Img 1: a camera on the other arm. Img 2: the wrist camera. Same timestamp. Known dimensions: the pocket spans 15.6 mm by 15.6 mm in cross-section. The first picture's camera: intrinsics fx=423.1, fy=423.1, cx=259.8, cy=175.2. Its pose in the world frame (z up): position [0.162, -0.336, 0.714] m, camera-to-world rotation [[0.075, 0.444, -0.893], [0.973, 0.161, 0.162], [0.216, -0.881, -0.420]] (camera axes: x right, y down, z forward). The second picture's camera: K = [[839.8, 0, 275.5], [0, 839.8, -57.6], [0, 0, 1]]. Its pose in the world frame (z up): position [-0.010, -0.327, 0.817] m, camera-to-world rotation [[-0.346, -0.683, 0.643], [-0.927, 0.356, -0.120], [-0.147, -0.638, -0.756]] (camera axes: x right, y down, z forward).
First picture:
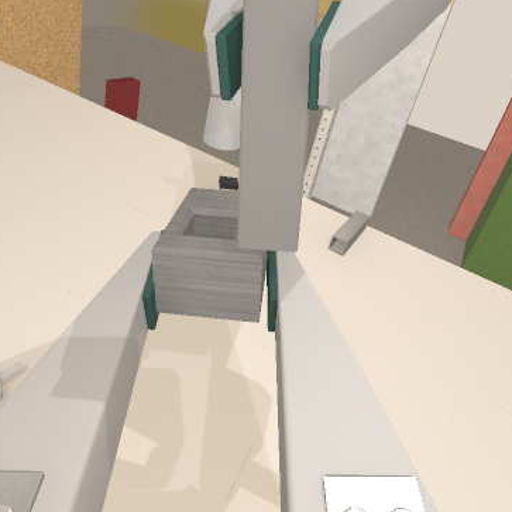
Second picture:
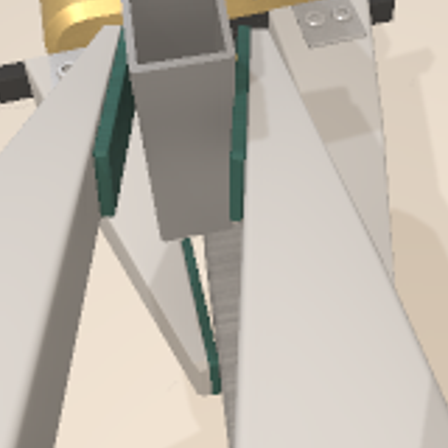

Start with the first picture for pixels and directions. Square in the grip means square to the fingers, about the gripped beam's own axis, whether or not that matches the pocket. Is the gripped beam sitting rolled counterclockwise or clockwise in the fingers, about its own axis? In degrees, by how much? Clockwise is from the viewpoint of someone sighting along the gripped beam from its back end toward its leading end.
counterclockwise, 13°
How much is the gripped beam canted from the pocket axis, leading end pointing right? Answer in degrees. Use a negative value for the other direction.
0
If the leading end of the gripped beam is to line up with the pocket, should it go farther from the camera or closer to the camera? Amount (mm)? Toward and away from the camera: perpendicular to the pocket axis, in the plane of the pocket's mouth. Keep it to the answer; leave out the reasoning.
farther, 22.2 mm
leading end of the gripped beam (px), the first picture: (268, 235)
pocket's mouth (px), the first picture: (211, 222)
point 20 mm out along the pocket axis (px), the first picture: (212, 162)
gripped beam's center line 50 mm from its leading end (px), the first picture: (280, 33)
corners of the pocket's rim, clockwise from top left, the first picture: (193, 209), (239, 213), (232, 236), (180, 232)
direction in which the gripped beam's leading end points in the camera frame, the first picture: [-0.04, 0.93, 0.36]
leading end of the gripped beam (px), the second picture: (192, 200)
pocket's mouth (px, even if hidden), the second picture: (299, 295)
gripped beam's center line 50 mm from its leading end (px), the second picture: (181, 79)
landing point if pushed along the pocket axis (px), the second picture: (194, 215)
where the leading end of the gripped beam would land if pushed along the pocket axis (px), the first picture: (266, 262)
